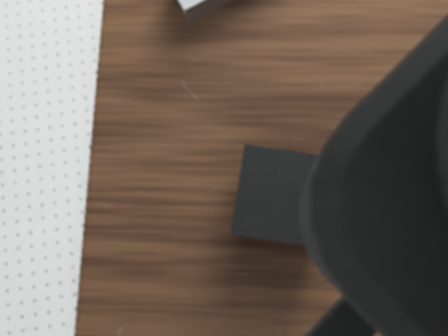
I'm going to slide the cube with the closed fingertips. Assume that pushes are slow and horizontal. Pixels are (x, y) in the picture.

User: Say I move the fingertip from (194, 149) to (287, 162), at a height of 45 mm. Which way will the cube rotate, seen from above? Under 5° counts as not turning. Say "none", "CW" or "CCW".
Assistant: CW
